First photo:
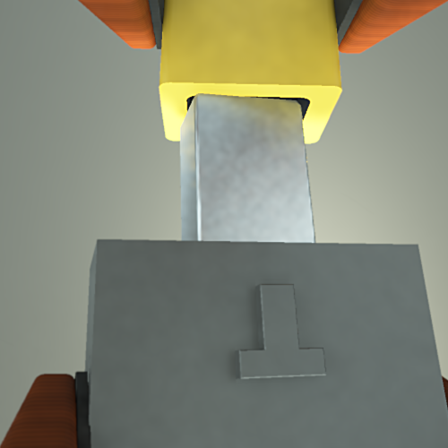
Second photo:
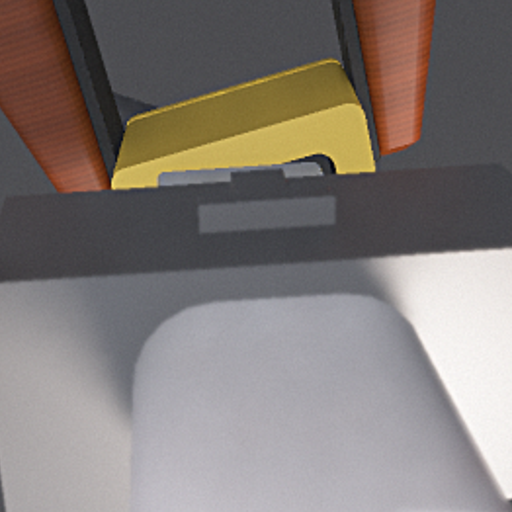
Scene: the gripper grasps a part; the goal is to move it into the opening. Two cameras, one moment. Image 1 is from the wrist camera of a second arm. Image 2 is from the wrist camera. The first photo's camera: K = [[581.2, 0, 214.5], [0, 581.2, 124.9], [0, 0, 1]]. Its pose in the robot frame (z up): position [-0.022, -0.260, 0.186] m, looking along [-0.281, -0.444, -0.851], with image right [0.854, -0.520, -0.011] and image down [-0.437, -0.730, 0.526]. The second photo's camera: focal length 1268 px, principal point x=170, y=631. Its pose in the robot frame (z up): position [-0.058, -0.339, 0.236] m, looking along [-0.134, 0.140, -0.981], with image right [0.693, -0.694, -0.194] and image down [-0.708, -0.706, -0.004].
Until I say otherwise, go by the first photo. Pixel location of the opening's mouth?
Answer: x=246, y=116
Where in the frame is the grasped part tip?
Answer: x=238, y=112
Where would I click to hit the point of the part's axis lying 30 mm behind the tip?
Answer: x=251, y=329
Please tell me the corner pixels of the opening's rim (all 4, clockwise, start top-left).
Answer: x=186, y=95, x=312, y=97, x=298, y=134, x=188, y=132
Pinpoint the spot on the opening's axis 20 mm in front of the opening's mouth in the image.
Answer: x=247, y=249
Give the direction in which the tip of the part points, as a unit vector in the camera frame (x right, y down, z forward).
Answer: [-0.04, -0.91, 0.40]
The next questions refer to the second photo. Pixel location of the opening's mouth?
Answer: x=258, y=241
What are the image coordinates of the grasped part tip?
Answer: x=239, y=224
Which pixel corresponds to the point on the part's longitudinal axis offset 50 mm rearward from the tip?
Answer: x=288, y=428
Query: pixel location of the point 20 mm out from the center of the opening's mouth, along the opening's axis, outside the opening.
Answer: x=264, y=310
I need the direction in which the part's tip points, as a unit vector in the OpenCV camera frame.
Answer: [-0.02, -0.54, 0.84]
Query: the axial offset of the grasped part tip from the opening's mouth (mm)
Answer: 1 mm
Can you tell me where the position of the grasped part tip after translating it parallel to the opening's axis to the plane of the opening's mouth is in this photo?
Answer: x=239, y=222
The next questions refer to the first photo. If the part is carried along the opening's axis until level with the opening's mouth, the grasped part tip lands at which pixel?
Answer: x=238, y=109
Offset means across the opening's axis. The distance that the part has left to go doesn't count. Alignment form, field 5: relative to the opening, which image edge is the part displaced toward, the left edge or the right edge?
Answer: Left edge
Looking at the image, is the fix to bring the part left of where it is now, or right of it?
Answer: The fix is to bring it right.
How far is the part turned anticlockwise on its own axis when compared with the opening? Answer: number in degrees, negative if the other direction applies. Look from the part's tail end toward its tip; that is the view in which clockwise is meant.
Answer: -12
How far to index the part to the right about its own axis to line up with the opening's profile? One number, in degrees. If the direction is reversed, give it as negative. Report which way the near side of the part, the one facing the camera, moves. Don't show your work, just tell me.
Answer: -12
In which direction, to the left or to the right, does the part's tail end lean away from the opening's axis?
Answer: right
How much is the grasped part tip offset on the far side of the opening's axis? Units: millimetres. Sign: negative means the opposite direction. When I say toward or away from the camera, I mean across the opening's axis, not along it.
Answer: -2
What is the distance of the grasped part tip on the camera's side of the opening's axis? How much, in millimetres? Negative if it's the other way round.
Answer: 2
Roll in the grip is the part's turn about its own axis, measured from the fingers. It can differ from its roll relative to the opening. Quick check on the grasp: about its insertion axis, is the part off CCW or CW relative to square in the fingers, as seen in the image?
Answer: CCW
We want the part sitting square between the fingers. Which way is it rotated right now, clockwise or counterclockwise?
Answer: Right now it's rotated counterclockwise, by 4°.
